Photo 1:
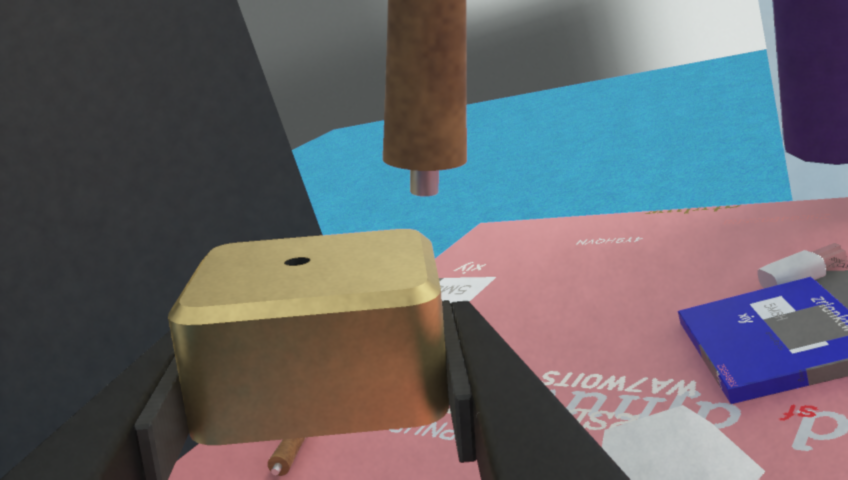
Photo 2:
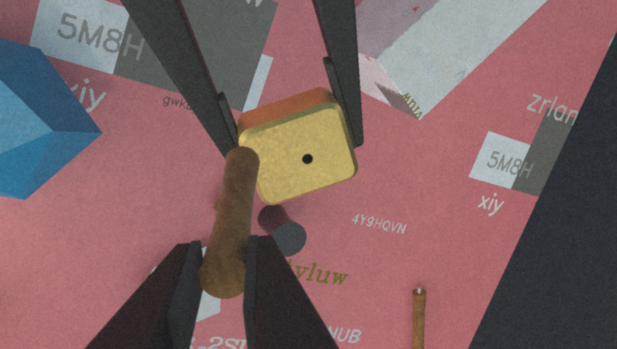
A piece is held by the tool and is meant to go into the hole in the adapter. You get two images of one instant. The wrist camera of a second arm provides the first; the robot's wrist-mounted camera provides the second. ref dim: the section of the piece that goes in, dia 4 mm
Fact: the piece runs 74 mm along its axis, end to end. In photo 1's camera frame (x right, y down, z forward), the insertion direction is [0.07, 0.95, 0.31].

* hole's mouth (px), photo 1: (297,261)
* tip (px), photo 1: (424,192)
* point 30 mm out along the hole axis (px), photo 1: (273,71)
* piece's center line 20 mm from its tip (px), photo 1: (426,45)
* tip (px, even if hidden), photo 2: (243,157)
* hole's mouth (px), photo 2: (307,159)
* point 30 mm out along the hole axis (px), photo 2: (320,194)
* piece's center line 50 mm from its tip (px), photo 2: (232,226)
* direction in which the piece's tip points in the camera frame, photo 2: [-0.04, -0.39, 0.92]
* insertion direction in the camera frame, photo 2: [-0.14, -0.41, 0.90]
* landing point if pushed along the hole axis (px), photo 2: (242,142)
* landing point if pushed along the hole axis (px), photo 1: (430,281)
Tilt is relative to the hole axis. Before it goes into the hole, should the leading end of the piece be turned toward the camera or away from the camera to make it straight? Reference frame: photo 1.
toward
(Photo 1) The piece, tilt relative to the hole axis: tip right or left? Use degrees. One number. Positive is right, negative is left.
-4.7
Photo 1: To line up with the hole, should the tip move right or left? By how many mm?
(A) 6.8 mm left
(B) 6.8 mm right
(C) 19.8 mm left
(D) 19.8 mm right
C
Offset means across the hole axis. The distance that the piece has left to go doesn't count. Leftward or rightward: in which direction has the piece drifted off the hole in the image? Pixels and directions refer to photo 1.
Rightward
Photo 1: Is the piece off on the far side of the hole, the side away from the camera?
No
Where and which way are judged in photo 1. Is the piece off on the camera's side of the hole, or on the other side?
the camera's side
